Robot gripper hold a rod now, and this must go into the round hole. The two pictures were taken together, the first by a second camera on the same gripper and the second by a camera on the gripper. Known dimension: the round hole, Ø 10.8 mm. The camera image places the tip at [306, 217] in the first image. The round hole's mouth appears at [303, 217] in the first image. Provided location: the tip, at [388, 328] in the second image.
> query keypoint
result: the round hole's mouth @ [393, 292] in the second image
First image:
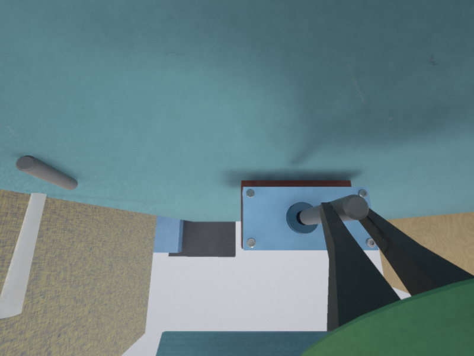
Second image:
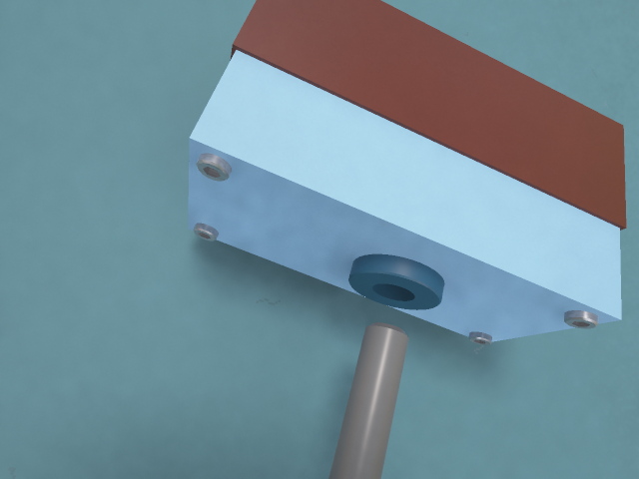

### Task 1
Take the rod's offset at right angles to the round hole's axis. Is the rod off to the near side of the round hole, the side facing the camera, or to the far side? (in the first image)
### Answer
near
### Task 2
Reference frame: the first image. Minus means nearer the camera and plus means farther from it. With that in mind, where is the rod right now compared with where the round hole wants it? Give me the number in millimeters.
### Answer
-0.6 mm
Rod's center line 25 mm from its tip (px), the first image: [321, 214]
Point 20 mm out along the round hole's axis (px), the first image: [313, 215]
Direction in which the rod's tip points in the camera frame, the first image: [0.00, 0.26, 0.97]
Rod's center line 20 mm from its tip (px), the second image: [369, 414]
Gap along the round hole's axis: 9.3 mm
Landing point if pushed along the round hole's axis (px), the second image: [395, 293]
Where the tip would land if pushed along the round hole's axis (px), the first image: [302, 218]
